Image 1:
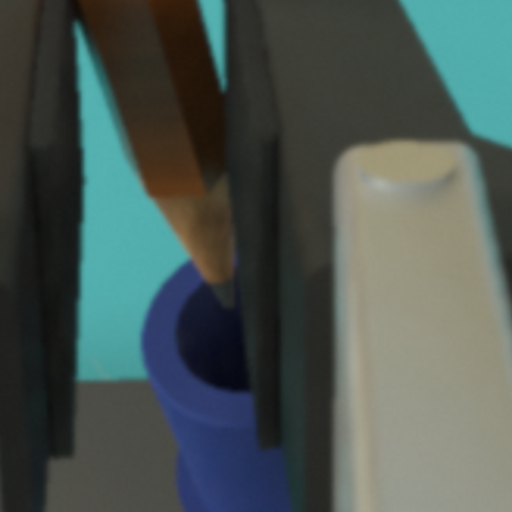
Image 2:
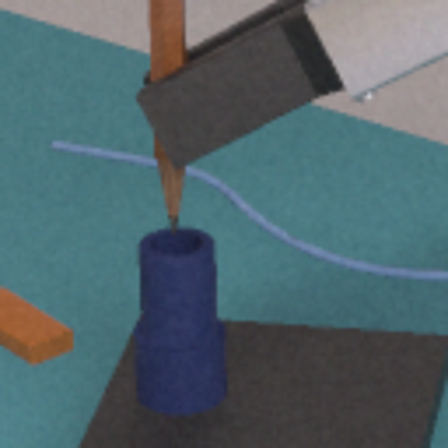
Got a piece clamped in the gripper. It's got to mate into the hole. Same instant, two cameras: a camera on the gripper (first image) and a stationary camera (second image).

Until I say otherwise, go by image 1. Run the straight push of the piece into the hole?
Yes. It's lined up and straight, so push it straight in.
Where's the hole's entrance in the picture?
x=248, y=326
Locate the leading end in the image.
x=228, y=303
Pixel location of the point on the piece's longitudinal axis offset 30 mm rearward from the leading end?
x=157, y=75
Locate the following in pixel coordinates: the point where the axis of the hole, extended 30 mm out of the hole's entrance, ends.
x=173, y=107
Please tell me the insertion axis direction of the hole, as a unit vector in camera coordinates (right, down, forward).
[0.18, 0.58, 0.79]
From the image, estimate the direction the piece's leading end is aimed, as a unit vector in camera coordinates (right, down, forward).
[0.16, 0.59, 0.79]
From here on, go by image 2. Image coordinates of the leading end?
x=174, y=233
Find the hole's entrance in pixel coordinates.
x=176, y=243
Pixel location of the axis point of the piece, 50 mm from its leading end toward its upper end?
x=168, y=39
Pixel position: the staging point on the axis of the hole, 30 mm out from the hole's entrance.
x=173, y=129
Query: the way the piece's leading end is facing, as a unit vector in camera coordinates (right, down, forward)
[0.07, 0.86, 0.50]
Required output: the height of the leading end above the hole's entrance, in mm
3.1 mm
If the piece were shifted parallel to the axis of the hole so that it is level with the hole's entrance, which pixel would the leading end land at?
x=174, y=245
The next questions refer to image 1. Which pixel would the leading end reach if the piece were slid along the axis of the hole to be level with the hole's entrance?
x=235, y=323
